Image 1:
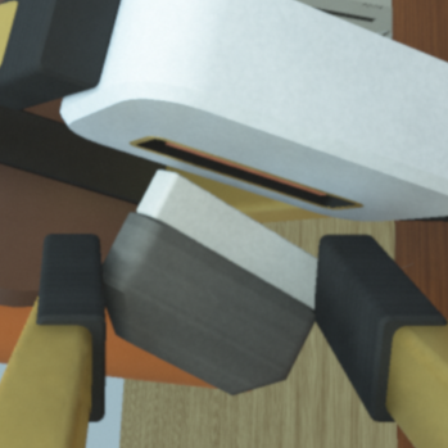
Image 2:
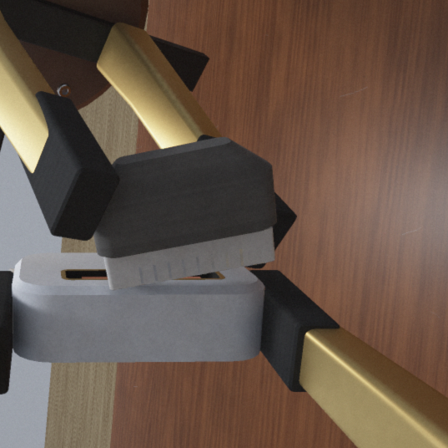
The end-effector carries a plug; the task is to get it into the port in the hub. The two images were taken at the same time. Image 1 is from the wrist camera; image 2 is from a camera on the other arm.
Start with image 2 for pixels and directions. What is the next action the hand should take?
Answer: Swing the plug's back end 10.1° right and 12.0° to the far side, pivoting on its leading end. Turn it 3.0° counterclockwise, as seen from its back end. Move the plug 9.9 mm left and 9.3 mm to the far side. Then slide it straight in.
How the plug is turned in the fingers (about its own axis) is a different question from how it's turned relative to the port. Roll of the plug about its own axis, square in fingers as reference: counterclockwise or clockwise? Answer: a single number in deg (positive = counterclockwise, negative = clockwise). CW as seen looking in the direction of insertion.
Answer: -22.8
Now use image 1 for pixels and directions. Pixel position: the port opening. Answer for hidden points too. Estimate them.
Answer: (248, 175)
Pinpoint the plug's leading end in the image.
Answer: (249, 220)
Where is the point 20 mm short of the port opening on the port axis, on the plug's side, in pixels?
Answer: (220, 314)
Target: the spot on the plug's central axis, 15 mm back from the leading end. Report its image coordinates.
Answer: (204, 307)
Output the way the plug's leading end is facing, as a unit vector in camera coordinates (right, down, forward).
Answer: [0.47, -0.88, 0.08]
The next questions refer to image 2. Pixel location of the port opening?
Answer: (141, 274)
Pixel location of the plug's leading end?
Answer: (189, 269)
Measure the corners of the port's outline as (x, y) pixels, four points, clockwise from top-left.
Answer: (65, 270), (212, 270), (221, 278), (66, 278)
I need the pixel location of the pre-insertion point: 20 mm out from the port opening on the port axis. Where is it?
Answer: (144, 183)
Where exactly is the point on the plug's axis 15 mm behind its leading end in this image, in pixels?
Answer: (179, 199)
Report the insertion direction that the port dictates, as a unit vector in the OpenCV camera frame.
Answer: [0.00, 0.98, 0.20]
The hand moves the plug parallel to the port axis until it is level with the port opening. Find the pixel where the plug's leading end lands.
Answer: (188, 288)
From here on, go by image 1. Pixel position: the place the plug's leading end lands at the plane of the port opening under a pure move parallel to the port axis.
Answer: (254, 196)
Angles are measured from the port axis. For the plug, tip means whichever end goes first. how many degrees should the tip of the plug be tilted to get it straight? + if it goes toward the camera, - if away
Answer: -2.4°
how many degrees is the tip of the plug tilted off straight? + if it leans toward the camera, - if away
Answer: +2.4°
